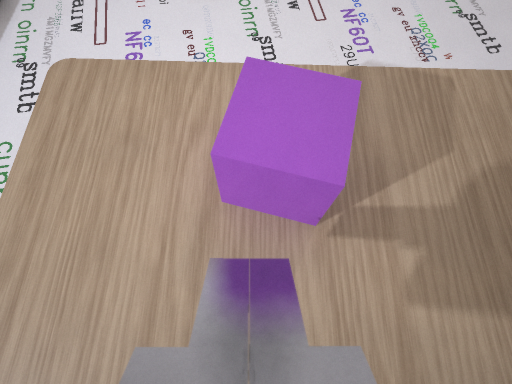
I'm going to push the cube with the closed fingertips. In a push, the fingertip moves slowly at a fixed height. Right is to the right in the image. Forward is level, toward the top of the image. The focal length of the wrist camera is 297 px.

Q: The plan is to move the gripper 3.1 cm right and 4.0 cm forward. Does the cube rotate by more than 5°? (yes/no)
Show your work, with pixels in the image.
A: The push goes from (249, 270) to (325, 169).
In the image, it goes mostly up.
The center of mass is at (283, 148). Projected to the push's height, it's at (287, 132).
The push's line passes right of the center of mass.
Pushing up, right of the center of mass, turns it counterclockwise.
Answer: yes
